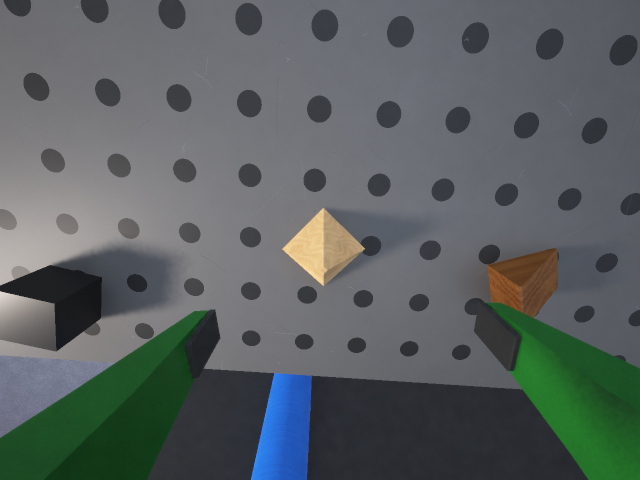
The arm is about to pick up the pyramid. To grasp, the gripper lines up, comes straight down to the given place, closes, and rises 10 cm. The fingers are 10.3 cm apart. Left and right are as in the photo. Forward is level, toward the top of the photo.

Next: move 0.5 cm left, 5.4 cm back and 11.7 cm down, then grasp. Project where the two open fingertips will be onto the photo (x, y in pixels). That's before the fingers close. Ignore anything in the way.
[268, 295] and [385, 292]

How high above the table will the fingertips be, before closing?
2.4 cm

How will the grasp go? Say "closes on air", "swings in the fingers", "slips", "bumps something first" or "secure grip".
closes on air

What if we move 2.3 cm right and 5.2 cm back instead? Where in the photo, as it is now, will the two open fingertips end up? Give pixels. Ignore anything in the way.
[279, 418] and [504, 414]

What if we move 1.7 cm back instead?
[223, 358] and [468, 352]

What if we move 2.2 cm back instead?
[224, 366] and [466, 360]

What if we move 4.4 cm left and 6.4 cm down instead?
[186, 261] and [348, 256]

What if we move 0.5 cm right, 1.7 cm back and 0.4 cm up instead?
[230, 364] and [485, 358]

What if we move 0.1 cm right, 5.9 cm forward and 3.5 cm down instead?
[233, 169] and [458, 160]

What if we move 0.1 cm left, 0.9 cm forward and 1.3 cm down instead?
[224, 289] and [461, 282]

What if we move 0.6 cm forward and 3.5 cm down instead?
[242, 273] and [440, 267]
